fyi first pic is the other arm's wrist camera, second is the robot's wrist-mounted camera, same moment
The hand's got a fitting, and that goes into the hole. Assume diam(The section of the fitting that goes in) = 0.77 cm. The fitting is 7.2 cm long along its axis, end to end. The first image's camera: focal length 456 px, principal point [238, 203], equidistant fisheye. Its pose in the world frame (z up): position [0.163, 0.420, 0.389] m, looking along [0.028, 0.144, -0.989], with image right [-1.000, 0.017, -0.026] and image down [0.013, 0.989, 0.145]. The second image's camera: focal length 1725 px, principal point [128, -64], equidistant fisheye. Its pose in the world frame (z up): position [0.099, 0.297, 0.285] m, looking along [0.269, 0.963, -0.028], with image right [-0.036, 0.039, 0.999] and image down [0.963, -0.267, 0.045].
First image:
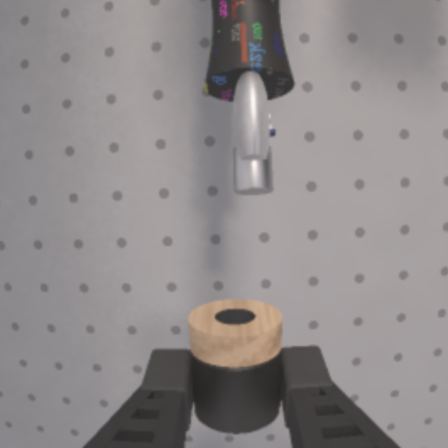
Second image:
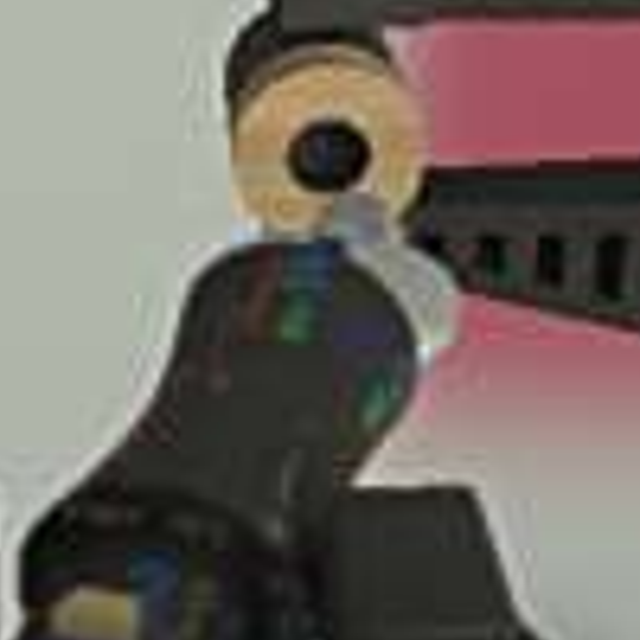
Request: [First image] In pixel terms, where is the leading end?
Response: [253, 192]

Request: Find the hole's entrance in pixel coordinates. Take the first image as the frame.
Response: [235, 316]

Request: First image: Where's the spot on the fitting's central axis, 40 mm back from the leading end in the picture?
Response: [246, 12]

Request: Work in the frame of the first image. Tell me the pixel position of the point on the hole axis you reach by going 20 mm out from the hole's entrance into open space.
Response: [233, 222]

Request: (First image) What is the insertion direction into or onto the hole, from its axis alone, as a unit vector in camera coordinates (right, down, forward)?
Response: [0.02, 0.99, 0.17]

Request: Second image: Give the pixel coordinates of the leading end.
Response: [358, 230]

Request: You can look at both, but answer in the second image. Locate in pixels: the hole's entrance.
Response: [328, 157]

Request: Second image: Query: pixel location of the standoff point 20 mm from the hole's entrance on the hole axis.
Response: [348, 243]

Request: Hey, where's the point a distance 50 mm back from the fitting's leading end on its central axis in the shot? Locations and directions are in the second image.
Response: [185, 570]

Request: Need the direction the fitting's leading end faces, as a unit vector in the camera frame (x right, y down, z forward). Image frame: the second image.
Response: [0.33, -0.27, 0.91]

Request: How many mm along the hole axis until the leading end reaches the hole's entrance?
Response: 25.9 mm

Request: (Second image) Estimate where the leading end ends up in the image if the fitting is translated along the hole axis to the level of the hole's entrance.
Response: [330, 119]

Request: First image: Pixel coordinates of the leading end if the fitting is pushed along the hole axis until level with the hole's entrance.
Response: [254, 316]

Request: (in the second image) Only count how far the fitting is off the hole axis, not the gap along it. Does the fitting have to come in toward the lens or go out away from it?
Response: out

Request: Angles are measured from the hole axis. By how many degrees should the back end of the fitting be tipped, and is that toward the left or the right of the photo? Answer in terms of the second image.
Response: 18°, toward the right.
